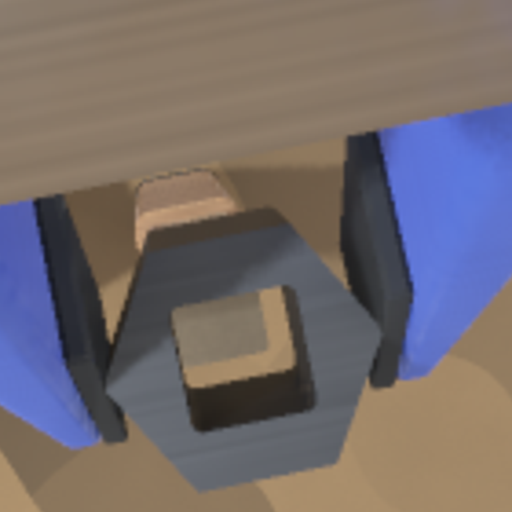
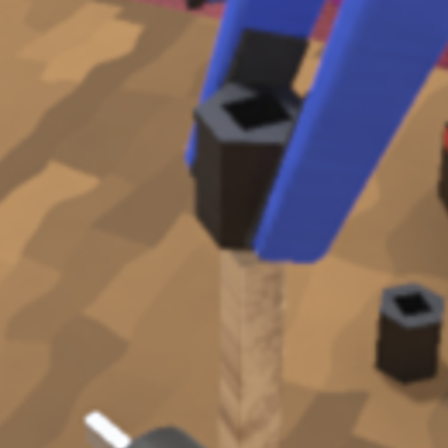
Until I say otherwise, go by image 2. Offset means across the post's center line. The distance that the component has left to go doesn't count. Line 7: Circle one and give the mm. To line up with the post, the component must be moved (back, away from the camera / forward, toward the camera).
Back, away from the camera, 1.7 mm
